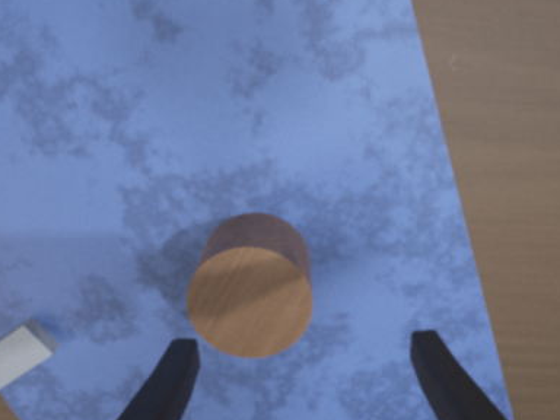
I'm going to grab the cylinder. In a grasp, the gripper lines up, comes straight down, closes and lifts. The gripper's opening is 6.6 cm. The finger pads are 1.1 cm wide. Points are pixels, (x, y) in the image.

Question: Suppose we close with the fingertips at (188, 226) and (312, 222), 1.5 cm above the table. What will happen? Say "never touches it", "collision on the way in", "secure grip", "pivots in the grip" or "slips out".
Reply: slips out
